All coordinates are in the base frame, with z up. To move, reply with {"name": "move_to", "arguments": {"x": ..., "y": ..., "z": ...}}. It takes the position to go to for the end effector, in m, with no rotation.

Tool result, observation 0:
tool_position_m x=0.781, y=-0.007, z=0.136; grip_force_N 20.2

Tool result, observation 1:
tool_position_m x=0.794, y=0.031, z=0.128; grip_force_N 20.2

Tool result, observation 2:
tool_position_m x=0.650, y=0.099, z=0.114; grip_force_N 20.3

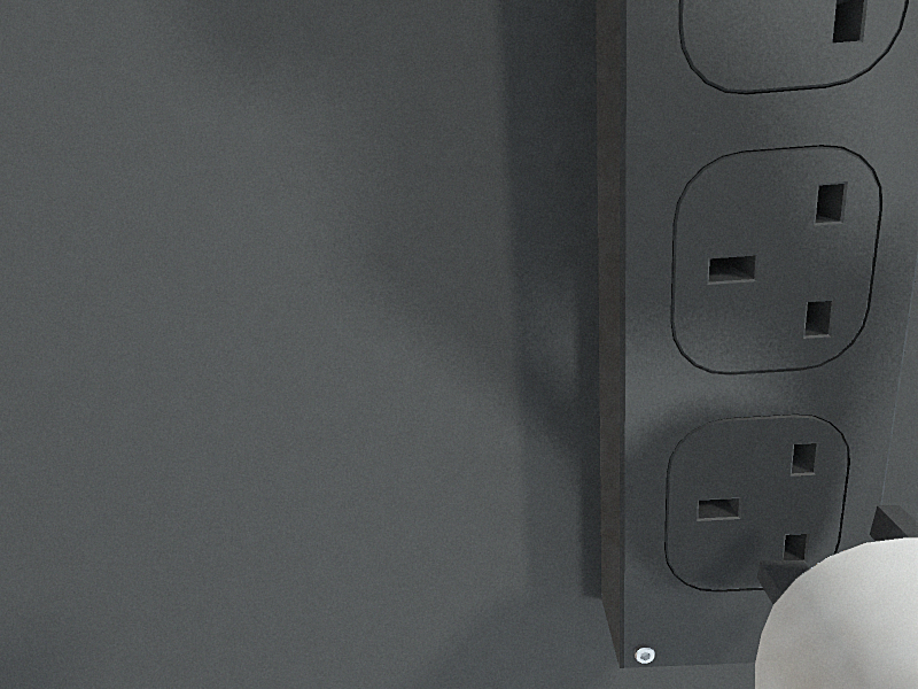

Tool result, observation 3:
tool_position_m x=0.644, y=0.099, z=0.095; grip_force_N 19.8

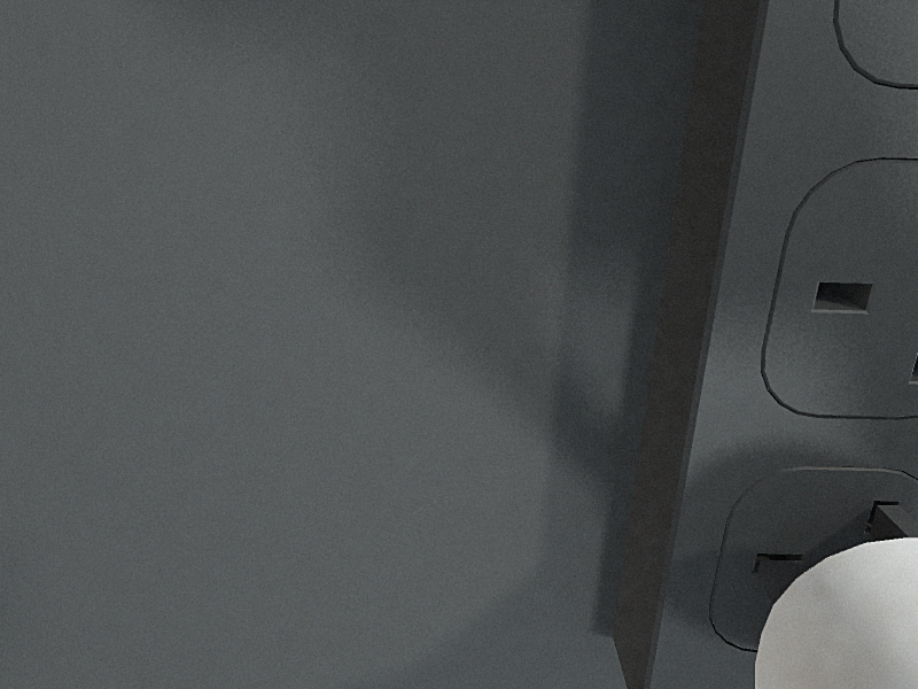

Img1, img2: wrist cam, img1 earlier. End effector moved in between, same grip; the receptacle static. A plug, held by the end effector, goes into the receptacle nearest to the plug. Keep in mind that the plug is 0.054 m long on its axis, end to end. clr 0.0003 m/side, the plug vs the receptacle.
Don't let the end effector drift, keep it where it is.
{"name": "move_to", "arguments": {"x": 0.644, "y": 0.099, "z": 0.095}}

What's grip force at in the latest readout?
19.8 N

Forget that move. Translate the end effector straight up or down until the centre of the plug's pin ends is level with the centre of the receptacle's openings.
{"name": "move_to", "arguments": {"x": 0.644, "y": 0.099, "z": 0.095}}

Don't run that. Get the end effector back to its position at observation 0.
{"name": "move_to", "arguments": {"x": 0.781, "y": -0.007, "z": 0.136}}
